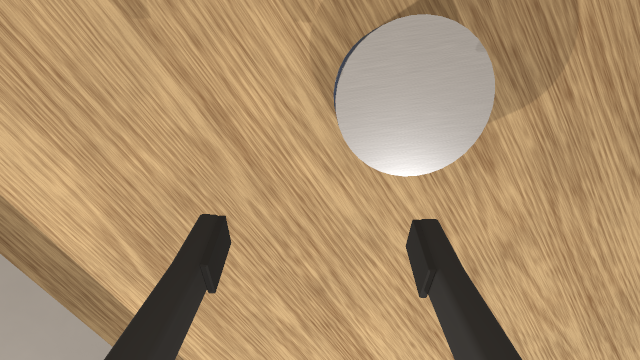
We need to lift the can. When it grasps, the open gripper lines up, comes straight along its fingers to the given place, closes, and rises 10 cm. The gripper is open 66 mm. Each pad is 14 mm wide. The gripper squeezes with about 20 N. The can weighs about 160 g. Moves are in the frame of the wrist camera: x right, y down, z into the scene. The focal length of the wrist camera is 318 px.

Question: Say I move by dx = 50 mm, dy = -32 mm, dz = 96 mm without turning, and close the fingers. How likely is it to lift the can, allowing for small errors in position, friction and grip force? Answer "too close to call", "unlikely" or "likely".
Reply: unlikely
